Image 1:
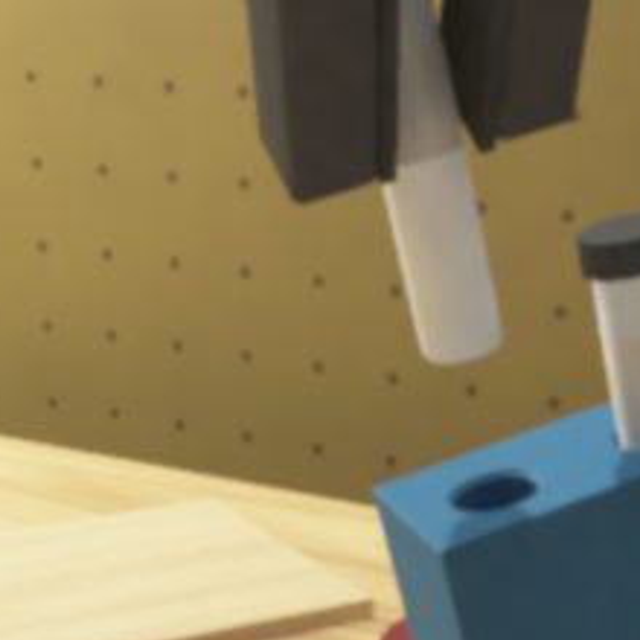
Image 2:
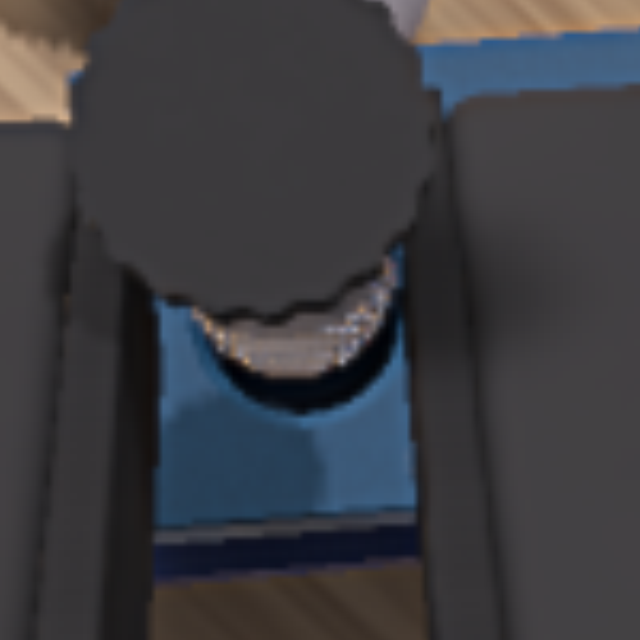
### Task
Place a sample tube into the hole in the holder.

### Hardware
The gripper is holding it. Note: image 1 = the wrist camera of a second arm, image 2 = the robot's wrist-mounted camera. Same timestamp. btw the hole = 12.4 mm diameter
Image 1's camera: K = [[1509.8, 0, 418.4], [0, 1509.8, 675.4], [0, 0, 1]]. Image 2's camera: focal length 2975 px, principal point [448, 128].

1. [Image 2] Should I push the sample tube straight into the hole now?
Yes. It's lined up and straight, so push it straight in.
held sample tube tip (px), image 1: [463, 349]
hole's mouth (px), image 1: [494, 490]
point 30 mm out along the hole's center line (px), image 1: [450, 287]
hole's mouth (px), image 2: [302, 313]
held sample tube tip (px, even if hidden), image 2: [292, 276]
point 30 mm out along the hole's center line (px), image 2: [287, 262]
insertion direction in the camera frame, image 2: [-0.02, 0.15, 0.99]
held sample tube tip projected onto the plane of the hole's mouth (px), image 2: [302, 310]
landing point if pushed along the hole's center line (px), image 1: [494, 489]
